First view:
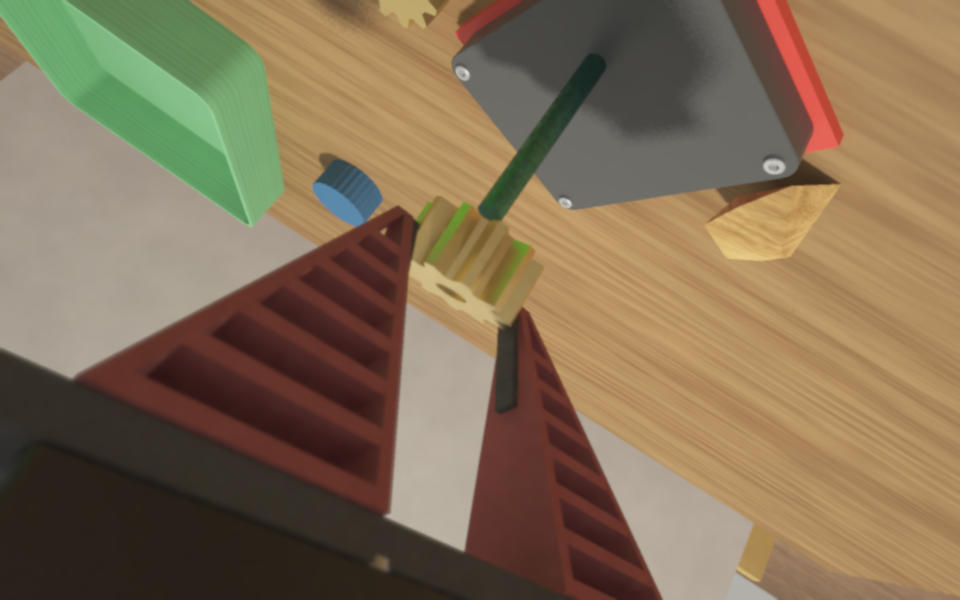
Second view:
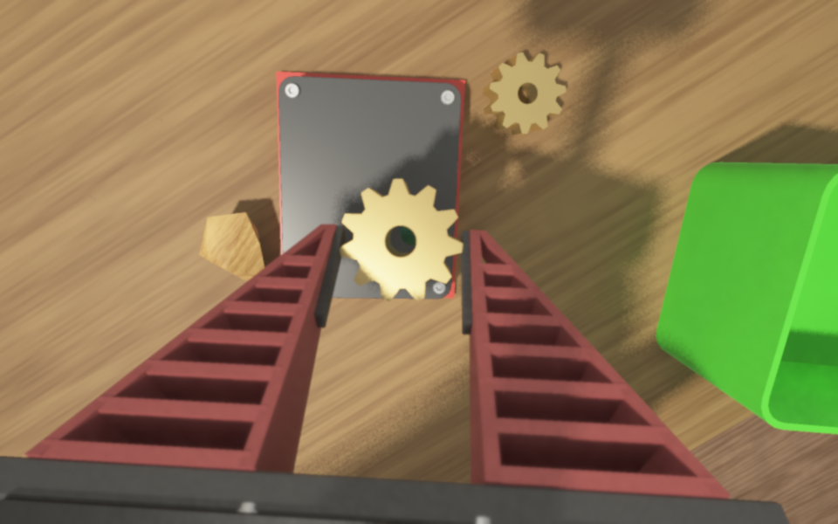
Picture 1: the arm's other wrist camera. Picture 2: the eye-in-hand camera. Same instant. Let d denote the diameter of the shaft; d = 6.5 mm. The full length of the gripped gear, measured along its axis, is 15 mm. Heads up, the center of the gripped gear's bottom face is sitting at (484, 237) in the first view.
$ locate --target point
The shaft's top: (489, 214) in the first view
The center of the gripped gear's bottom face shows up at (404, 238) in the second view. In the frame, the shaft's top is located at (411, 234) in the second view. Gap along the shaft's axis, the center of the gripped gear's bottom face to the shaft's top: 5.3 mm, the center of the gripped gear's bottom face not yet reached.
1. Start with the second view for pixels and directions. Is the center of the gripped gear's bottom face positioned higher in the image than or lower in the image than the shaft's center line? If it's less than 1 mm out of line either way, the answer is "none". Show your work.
Leading end at (404, 238), shaft at (411, 234)
Gap along the axis ≈ 5.3 mm
Pushed straight on, it lands at (403, 235)
Its miss has a component of 0.7 px toward the bottom of the picture
Scale that way ≈ 3.35 px/mm
Offset = 0.7 / 3.35 = 0.2 mm
So: none

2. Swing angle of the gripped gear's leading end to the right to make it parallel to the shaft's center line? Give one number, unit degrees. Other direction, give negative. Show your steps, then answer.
Leading end at (404, 238)
10 mm back along its center line: (402, 240)
If it were straight, that would be at (406, 244)
The difference has a component of 4.0 px to the left
At about 3.8 px/mm, that's 4.0 / 3.8 = 1.1 mm
Its tail end leans asin(1.1 / 10) = 6° that way, so its leading end points to the right
So: -6
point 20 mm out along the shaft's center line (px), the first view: (443, 279)
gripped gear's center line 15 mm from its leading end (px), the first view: (451, 291)
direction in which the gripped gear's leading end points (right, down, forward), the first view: [0.51, -0.84, 0.20]
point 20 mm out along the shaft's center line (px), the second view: (416, 247)
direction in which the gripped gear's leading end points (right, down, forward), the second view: [0.04, -0.10, 0.99]
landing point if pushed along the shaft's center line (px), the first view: (496, 221)

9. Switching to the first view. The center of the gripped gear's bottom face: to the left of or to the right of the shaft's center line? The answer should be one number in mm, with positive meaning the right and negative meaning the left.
+2.3
